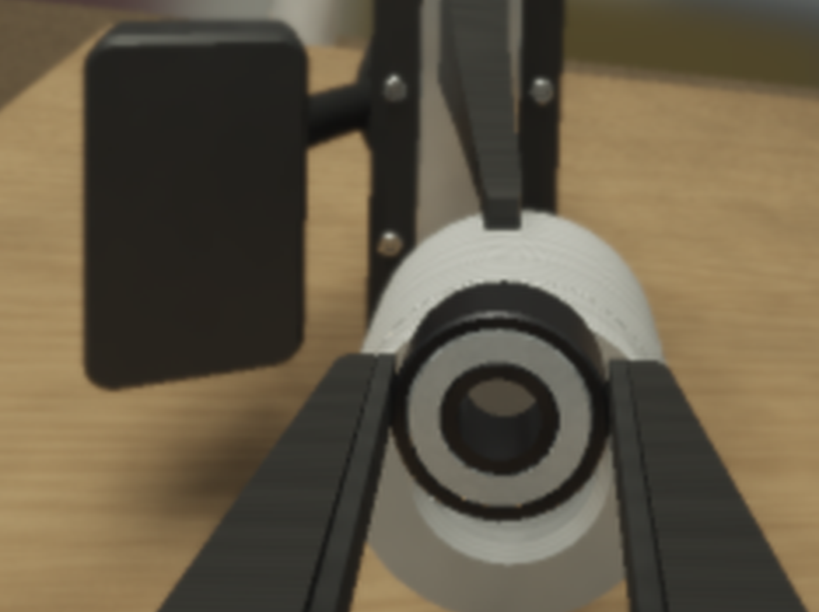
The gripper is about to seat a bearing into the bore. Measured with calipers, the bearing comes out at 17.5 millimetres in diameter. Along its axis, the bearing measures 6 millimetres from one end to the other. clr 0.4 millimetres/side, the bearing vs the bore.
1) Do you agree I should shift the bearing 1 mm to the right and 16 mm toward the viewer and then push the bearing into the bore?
No. That move goes the wrong way. Shift the bearing 1 mm to the right and 16 mm away from the viewer. Then push it straight in.
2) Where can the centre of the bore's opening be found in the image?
x=508, y=466
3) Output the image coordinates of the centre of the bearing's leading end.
x=503, y=379
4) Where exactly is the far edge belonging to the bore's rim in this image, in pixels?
x=504, y=552
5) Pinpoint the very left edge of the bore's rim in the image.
x=418, y=461
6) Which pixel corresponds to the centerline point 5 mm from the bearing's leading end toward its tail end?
x=499, y=414
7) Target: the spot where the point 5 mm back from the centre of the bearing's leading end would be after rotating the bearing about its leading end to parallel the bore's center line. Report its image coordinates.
x=501, y=414
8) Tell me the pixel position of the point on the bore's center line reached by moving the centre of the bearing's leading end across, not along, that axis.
x=504, y=555
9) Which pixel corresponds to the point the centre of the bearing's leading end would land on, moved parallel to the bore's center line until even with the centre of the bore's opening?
x=508, y=313
